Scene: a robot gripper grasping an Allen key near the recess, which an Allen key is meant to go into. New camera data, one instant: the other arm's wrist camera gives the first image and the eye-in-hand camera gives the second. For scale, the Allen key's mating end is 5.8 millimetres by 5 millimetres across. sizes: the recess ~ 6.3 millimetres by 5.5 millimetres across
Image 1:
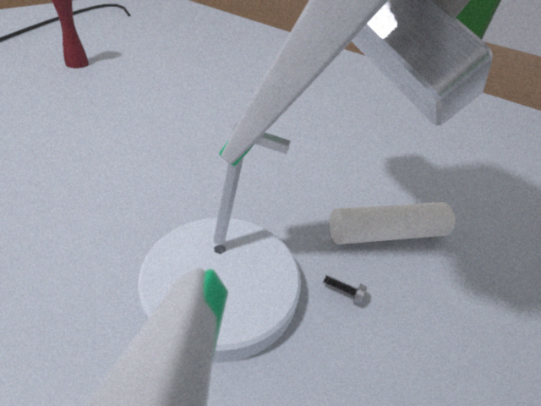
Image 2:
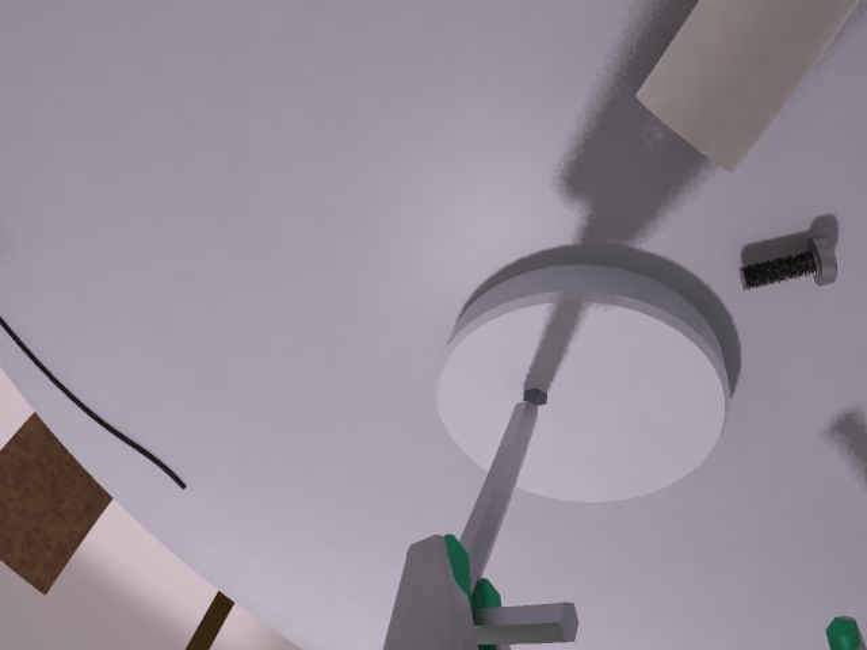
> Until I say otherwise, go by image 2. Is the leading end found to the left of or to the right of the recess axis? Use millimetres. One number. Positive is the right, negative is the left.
-1

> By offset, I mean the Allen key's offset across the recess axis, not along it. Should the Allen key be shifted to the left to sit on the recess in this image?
No

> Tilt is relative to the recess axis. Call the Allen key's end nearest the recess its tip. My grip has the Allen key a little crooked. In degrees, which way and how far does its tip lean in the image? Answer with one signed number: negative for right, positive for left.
-4°

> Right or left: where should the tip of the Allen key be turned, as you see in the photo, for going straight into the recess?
left

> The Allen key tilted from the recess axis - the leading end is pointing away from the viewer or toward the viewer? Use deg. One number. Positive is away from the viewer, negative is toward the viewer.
12
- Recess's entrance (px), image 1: [219, 249]
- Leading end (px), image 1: [218, 241]
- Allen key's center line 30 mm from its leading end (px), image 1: [230, 186]
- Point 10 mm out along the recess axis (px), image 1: [220, 234]
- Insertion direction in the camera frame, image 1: [-0.11, 0.75, 0.66]
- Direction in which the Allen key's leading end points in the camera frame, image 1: [-0.23, 0.83, 0.51]
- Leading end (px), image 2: [526, 410]
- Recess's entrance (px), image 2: [535, 397]
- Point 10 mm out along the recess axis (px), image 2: [527, 430]
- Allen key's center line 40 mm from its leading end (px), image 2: [473, 550]
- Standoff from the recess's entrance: 4 mm
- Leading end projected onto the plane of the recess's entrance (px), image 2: [530, 396]
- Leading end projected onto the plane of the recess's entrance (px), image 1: [218, 247]

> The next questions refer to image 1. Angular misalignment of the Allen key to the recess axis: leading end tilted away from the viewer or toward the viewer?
Toward

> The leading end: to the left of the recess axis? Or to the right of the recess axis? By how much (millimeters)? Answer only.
Left, 1 mm

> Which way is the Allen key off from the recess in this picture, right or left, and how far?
Left, 1 mm
